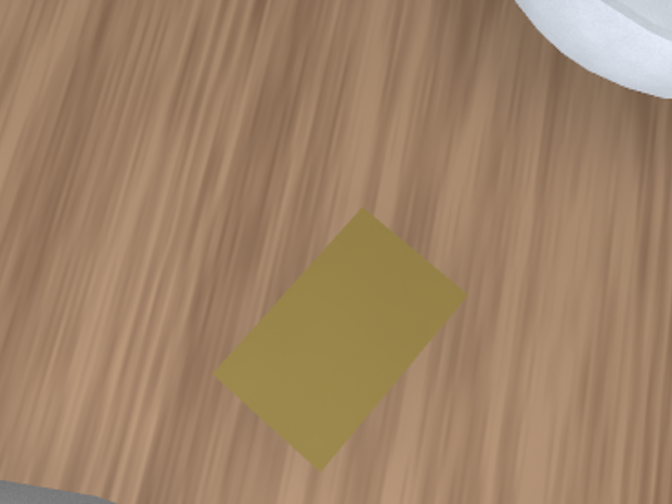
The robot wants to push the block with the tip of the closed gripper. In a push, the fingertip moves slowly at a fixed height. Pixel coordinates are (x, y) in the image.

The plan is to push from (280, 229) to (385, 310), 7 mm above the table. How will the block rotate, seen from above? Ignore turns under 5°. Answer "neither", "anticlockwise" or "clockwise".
clockwise
